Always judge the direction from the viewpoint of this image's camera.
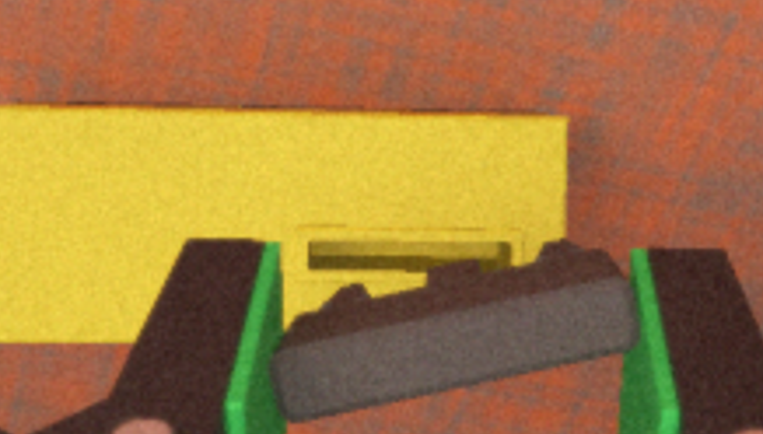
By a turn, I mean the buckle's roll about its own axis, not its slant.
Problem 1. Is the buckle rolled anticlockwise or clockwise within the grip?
anticlockwise

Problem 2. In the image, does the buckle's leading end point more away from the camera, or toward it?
away
